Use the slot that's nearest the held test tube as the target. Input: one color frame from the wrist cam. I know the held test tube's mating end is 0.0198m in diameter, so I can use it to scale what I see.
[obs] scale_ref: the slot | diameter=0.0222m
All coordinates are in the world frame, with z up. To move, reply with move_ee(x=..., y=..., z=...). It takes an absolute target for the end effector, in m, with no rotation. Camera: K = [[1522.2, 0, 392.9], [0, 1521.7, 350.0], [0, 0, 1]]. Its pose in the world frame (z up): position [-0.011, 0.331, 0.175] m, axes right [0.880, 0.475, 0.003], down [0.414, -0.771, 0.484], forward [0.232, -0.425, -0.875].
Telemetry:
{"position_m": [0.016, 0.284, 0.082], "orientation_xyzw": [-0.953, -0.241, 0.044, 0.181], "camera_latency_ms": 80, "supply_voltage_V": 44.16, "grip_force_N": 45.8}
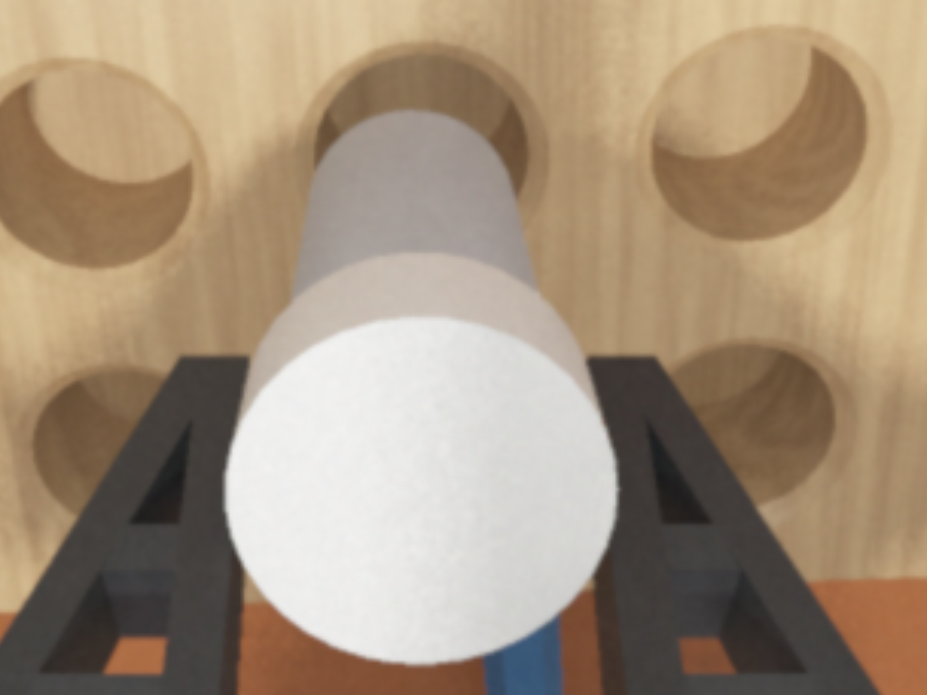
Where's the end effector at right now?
[0.016, 0.284, 0.082]
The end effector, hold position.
move_ee(x=0.016, y=0.284, z=0.082)
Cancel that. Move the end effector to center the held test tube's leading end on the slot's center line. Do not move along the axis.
move_ee(x=0.017, y=0.285, z=0.082)
